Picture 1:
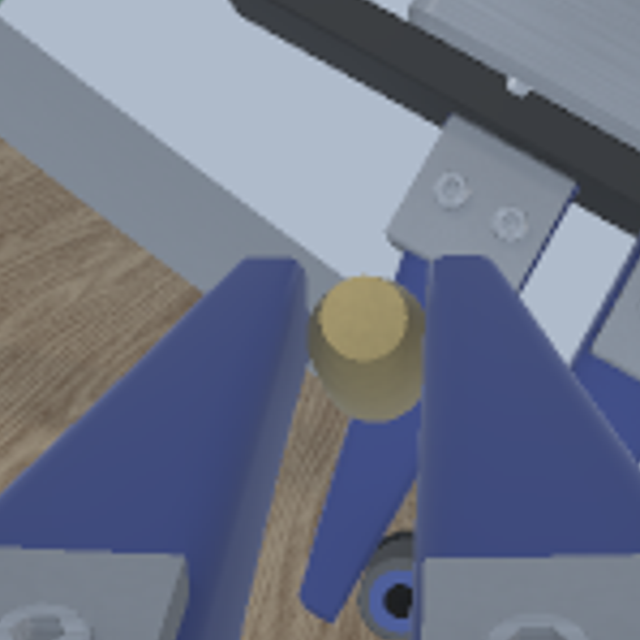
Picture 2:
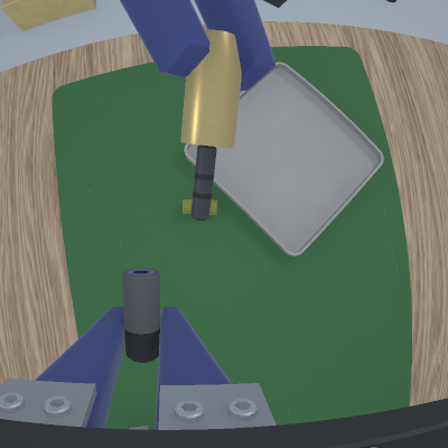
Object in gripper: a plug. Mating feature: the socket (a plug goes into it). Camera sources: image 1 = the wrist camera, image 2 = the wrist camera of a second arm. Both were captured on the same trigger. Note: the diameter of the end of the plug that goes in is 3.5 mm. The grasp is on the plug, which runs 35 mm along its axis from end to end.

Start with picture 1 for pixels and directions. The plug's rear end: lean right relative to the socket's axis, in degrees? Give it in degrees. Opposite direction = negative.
1

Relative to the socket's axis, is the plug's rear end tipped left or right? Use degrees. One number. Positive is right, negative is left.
1

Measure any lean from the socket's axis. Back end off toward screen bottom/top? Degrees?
Toward screen top, 11°

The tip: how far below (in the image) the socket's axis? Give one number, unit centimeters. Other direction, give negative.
-2.4
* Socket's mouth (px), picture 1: (400, 601)
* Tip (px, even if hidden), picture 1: (380, 392)
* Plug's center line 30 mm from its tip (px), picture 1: (366, 330)
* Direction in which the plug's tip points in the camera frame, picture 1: [-0.02, 0.30, 0.95]
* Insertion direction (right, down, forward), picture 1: [0.00, 0.12, 0.99]
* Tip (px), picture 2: (199, 219)
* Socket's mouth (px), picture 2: (141, 272)
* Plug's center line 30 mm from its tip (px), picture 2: (215, 58)
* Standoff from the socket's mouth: 1.5 cm
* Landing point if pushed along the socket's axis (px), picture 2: (197, 297)
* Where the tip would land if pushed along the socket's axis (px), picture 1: (388, 387)
